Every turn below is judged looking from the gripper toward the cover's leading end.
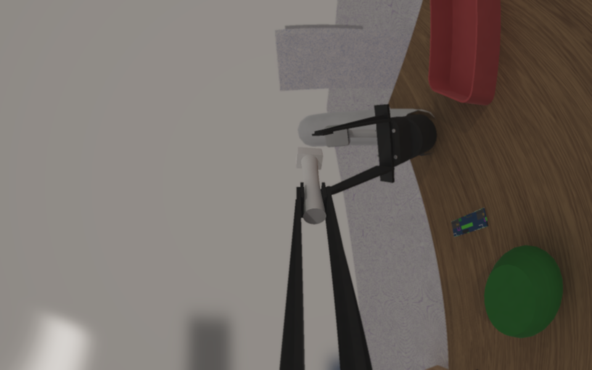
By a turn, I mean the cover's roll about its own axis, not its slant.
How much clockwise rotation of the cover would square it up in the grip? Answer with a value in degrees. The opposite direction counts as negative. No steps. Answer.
-4
